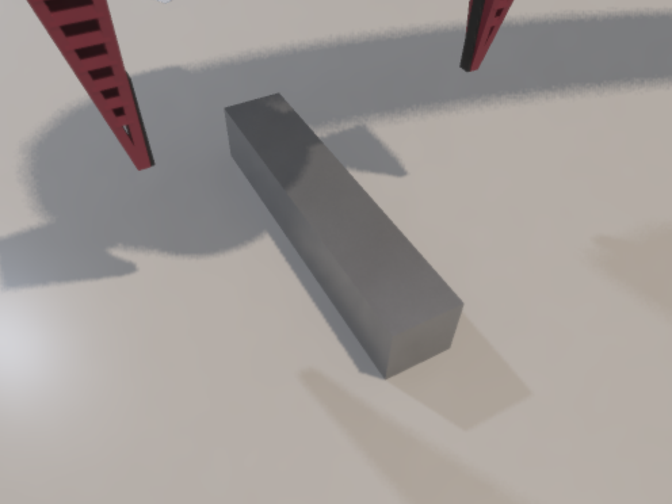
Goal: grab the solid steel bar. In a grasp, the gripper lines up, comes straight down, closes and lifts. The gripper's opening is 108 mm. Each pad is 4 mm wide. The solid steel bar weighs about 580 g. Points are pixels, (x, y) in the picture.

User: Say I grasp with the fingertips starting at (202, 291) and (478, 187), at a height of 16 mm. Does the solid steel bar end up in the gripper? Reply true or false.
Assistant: true
